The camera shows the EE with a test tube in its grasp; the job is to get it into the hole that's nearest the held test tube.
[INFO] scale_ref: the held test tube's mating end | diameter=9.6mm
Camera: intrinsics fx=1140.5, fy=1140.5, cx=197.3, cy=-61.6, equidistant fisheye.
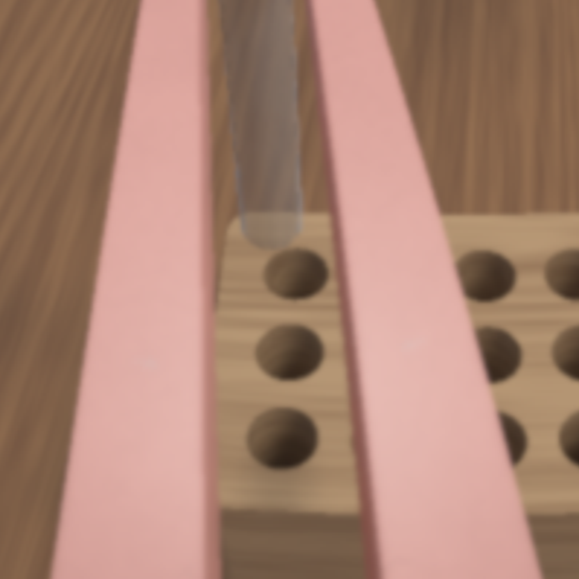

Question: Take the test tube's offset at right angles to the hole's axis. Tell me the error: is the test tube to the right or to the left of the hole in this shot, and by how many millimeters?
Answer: To the left, 1.9 millimeters
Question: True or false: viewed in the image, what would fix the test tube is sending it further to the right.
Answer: True
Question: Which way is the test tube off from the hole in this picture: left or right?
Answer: left
